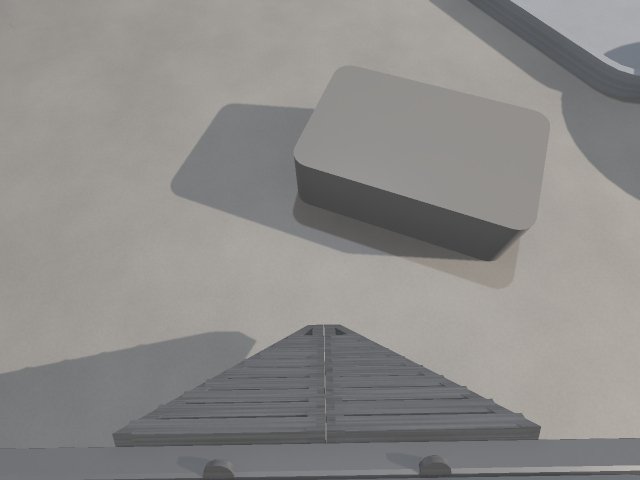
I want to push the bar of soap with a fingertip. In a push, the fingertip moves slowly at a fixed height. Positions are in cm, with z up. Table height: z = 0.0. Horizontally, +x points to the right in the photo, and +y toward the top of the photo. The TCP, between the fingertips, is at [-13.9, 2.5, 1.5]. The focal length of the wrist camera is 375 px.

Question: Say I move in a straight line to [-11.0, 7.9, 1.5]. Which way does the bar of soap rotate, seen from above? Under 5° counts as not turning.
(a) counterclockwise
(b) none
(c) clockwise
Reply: b

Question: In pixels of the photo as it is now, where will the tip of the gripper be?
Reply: [402, 184]

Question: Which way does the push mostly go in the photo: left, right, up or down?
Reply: up
